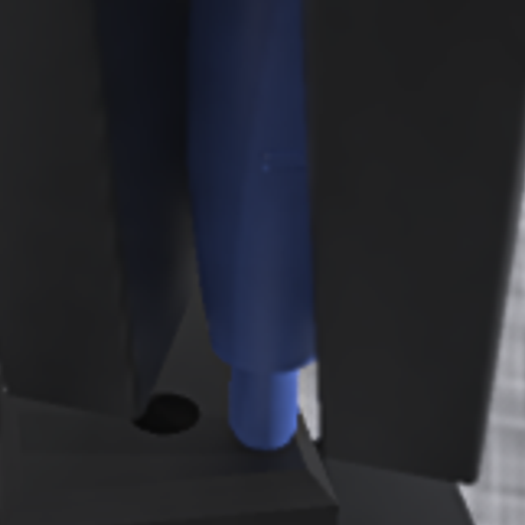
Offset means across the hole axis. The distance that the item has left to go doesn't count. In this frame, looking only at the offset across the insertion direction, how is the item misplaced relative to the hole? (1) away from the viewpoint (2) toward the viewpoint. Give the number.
2

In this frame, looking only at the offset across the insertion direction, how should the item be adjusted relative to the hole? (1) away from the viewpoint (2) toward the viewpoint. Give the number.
1

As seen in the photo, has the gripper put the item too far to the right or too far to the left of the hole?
It has put it too far to the right.

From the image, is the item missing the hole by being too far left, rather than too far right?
No
